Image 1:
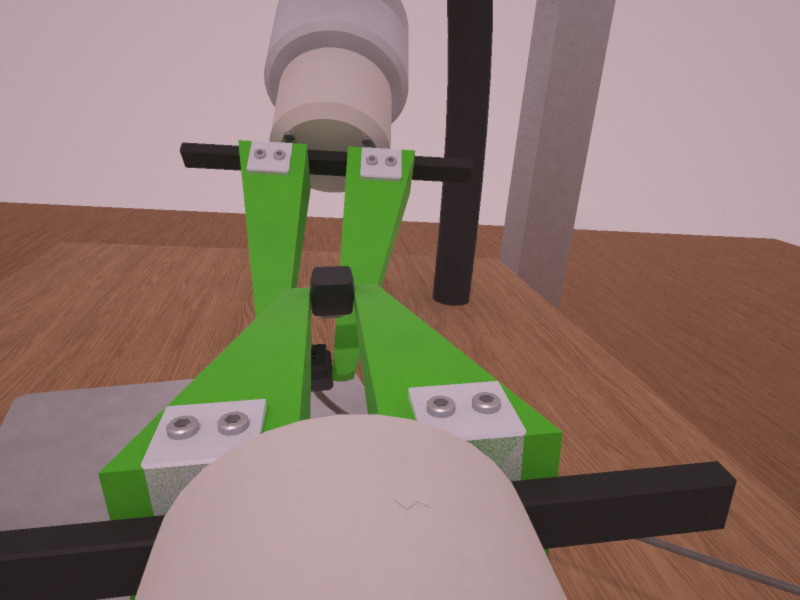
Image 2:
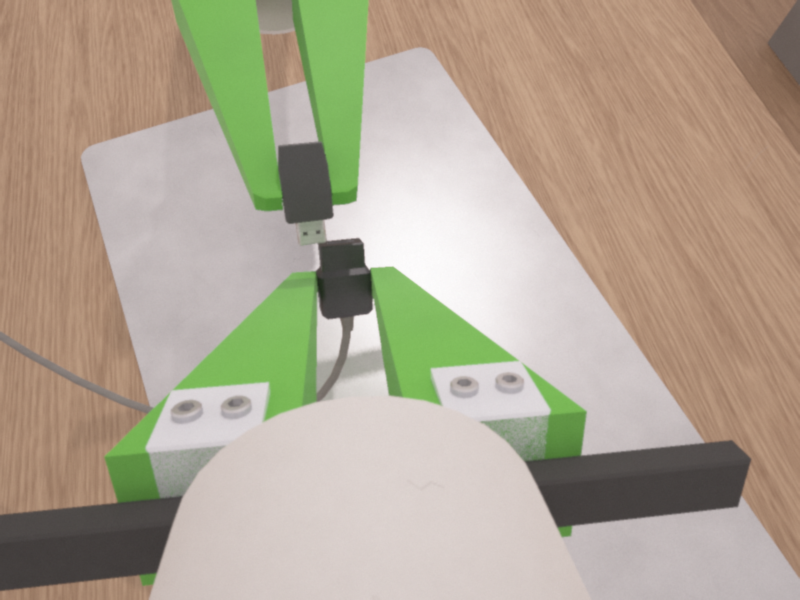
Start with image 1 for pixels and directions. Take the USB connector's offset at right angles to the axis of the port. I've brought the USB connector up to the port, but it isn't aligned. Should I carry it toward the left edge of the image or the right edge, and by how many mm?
The left edge, 10.4 mm
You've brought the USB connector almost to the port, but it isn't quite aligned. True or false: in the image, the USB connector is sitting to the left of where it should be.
False
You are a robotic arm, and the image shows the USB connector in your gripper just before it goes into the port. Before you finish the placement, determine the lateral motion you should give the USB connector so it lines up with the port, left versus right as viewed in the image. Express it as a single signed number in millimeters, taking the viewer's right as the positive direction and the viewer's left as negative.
-10.4 mm
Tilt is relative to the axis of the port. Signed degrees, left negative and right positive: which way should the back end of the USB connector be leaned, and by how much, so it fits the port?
-1.6°
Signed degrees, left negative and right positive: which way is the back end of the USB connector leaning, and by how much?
+1.6°
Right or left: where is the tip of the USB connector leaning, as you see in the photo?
left
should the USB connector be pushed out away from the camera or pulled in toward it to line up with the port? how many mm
pulled in toward the camera, 12.2 mm
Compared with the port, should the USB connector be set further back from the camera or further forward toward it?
Further forward
